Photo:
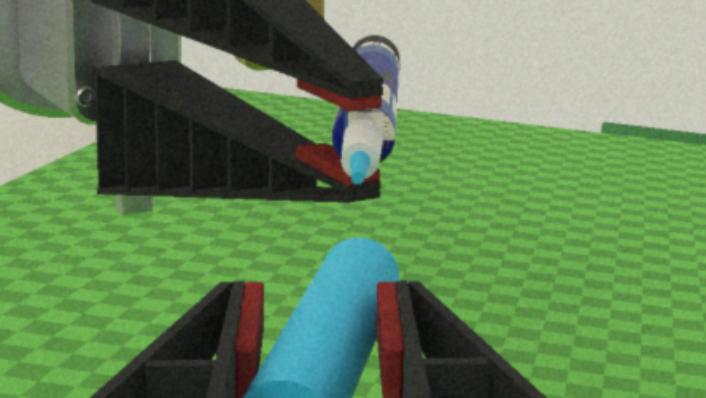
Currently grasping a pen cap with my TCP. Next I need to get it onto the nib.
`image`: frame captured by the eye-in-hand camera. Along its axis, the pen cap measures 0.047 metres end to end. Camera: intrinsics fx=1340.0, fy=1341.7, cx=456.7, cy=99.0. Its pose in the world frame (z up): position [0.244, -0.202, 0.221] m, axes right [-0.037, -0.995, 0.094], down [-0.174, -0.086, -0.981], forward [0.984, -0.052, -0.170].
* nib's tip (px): [357, 177]
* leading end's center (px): [361, 274]
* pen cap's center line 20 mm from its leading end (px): [333, 329]
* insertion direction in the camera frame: [-0.03, -0.22, 0.97]
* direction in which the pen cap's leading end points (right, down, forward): [0.11, -0.23, 0.97]
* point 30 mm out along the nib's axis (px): [349, 236]
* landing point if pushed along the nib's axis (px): [368, 209]
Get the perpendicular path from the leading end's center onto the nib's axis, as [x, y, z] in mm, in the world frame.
[-0.3, 2.2, 5.3]
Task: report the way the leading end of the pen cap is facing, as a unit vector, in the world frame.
[0.99, -0.14, 0.07]
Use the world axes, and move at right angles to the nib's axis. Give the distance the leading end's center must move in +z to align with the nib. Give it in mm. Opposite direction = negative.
5
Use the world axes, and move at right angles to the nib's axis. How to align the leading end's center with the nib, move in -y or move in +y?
+y
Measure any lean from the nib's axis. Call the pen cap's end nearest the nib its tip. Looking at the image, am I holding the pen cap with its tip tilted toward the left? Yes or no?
No
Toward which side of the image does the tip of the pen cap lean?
Right
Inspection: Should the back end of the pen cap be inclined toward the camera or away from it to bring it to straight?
The back end should be inclined 1.6° toward the camera.
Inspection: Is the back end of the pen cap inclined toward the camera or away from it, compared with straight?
The back end is inclined 1.6° away from the camera.
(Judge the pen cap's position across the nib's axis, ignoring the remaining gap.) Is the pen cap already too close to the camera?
No
